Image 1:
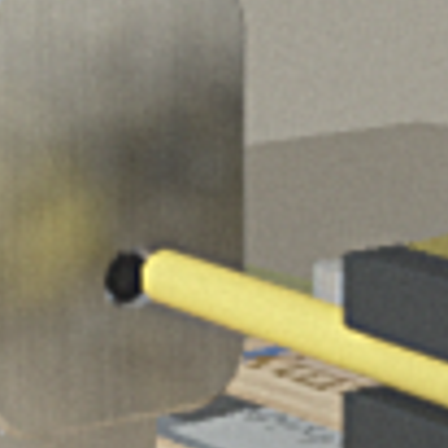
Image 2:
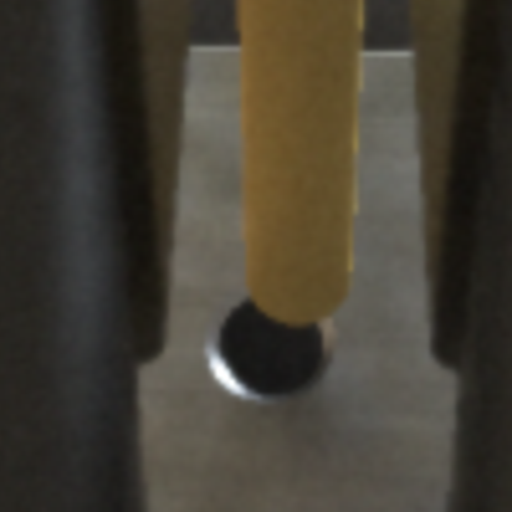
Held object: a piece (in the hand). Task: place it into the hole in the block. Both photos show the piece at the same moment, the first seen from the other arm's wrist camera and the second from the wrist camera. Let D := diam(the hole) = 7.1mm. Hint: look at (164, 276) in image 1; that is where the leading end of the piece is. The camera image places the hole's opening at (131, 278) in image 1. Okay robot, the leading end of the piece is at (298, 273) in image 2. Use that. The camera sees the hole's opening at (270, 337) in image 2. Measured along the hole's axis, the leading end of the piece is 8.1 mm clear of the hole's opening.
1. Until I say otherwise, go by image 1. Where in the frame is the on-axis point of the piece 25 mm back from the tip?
(275, 314)
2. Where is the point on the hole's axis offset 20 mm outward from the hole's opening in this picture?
(214, 307)
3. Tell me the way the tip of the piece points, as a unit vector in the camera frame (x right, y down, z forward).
[-0.50, -0.06, 0.86]
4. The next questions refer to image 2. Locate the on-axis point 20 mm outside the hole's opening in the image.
(269, 165)
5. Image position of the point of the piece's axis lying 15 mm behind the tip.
(299, 135)
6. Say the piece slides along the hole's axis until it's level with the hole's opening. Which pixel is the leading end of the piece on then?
(297, 338)
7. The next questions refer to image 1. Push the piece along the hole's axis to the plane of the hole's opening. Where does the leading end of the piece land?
(131, 265)
